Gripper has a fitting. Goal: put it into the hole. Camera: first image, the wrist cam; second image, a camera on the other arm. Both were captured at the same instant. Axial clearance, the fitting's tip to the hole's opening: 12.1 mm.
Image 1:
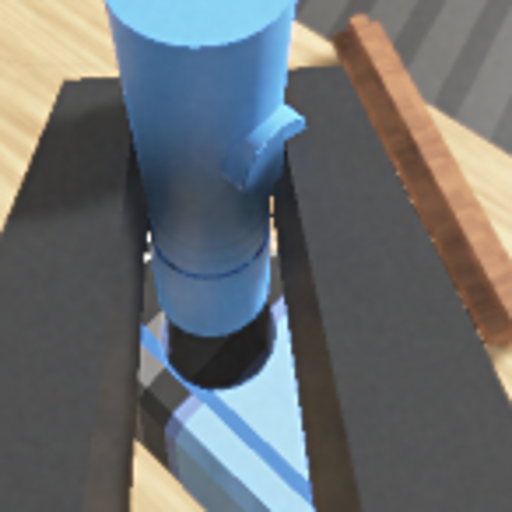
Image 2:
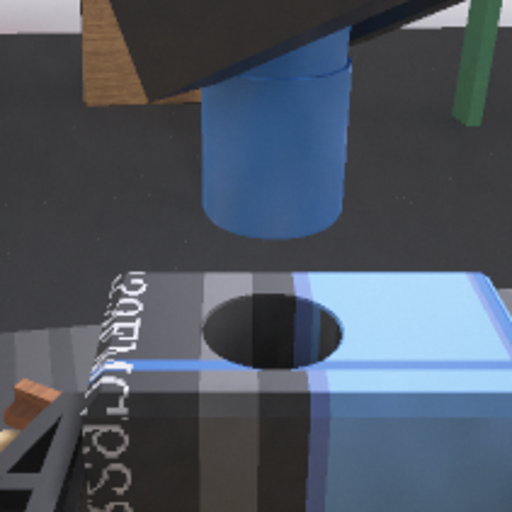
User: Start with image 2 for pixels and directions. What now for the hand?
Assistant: It's lined up and straight, so guide it straight in.
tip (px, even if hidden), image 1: (212, 283)
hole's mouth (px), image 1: (218, 332)
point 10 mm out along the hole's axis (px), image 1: (216, 292)
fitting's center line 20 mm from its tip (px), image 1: (208, 182)
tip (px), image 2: (271, 210)
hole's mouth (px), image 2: (272, 328)
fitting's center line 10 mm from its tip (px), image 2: (275, 97)
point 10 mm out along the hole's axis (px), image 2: (274, 230)
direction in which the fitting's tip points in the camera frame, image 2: [0.00, 0.90, 0.44]
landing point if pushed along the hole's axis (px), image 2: (268, 330)
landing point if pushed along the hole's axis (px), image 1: (214, 332)
